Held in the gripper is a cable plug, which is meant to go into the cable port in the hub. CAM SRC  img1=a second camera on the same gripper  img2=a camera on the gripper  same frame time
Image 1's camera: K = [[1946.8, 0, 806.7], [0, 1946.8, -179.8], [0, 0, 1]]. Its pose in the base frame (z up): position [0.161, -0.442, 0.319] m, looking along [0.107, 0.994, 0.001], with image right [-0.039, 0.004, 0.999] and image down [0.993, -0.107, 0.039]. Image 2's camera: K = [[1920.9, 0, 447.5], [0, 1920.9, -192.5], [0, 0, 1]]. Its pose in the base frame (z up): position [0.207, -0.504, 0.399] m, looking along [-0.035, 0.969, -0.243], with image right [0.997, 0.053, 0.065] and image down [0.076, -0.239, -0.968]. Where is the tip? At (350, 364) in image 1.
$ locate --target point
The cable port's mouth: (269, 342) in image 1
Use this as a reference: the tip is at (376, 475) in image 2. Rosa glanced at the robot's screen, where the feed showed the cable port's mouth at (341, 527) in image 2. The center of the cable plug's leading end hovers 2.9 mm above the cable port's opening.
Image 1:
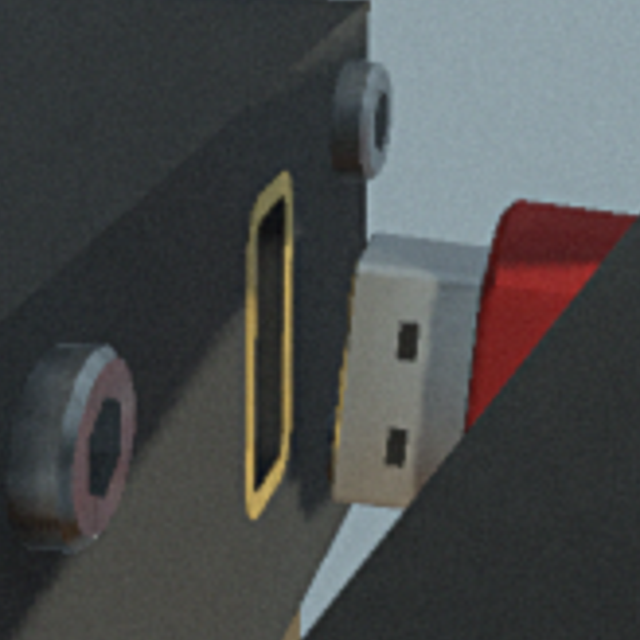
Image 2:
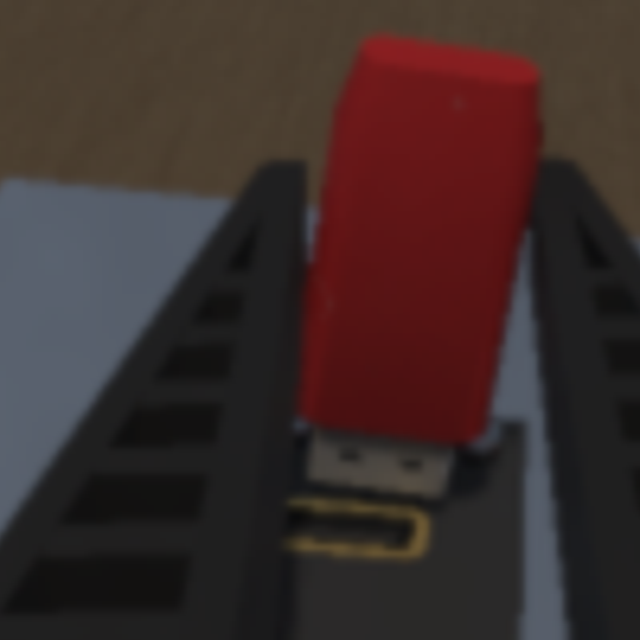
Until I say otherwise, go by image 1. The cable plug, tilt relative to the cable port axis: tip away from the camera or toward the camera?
toward

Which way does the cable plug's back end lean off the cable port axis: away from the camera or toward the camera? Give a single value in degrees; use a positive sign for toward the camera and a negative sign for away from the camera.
-3

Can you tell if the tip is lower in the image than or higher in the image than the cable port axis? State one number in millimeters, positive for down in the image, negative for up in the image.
+0.9

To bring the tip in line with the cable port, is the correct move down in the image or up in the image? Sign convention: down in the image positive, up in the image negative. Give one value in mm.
-0.9

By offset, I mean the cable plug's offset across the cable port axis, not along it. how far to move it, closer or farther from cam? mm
closer, 4.6 mm

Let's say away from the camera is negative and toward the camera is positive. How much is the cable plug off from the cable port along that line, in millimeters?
-4.6 mm

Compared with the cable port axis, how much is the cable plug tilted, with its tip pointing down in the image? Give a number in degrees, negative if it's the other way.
-5

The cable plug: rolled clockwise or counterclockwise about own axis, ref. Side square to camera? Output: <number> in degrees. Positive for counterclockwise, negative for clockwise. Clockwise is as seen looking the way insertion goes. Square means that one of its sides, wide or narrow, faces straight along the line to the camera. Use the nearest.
+27
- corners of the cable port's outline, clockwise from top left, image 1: (285, 189), (282, 452), (252, 500), (254, 223)
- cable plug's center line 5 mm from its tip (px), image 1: (452, 378)
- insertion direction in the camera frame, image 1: [-1.00, -0.04, 0.00]
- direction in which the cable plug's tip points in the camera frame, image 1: [-0.99, -0.14, -0.02]
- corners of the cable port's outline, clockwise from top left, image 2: (273, 503), (416, 516), (412, 551), (264, 538)
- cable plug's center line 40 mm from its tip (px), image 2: (449, 66)
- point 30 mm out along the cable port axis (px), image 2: (360, 218)
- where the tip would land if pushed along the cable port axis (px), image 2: (374, 503)
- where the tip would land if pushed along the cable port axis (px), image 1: (291, 362)

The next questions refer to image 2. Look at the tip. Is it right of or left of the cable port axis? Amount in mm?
right, 2.8 mm

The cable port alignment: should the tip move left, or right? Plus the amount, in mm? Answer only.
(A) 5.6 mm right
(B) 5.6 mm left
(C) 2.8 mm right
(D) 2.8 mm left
D
